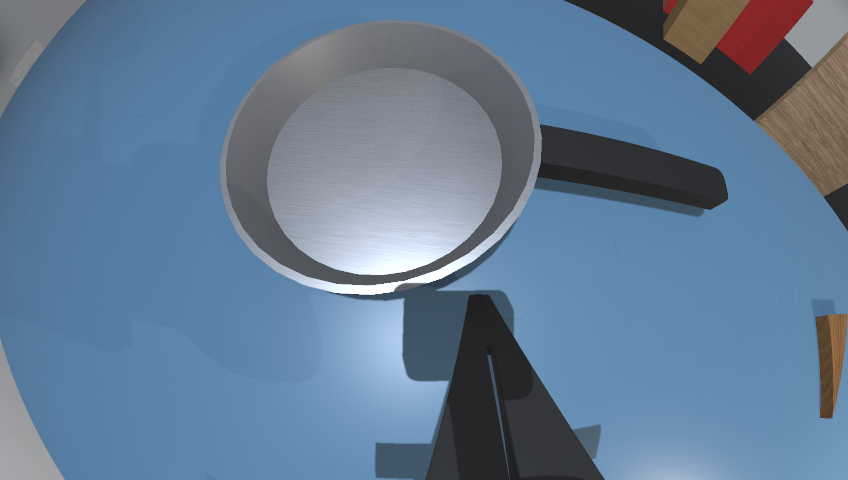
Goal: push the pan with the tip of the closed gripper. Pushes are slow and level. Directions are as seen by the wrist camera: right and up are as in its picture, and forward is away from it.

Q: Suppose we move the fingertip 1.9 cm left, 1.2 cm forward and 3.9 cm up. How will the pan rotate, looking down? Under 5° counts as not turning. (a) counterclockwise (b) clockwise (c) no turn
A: c

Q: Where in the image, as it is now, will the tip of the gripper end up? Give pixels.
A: [434, 212]

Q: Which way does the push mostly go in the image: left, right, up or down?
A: up
